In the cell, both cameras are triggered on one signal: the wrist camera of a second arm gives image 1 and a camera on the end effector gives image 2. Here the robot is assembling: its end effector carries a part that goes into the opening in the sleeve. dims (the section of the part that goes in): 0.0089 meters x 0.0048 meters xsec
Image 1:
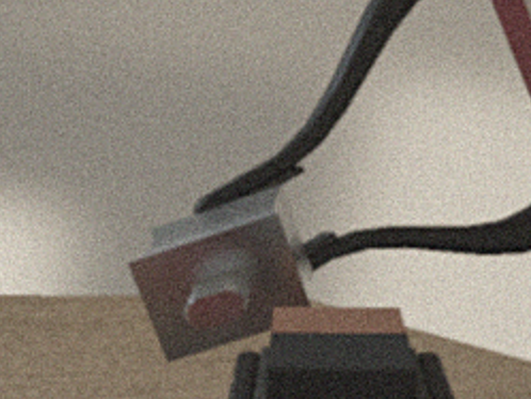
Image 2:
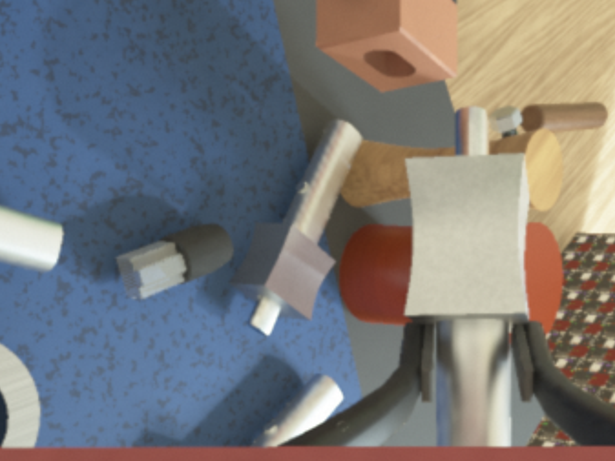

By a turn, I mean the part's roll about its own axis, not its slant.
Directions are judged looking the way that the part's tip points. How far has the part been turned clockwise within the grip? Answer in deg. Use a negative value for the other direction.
-7
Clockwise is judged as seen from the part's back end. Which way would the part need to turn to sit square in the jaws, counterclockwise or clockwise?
Clockwise
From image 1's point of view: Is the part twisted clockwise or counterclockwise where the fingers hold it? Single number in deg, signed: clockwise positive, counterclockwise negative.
7
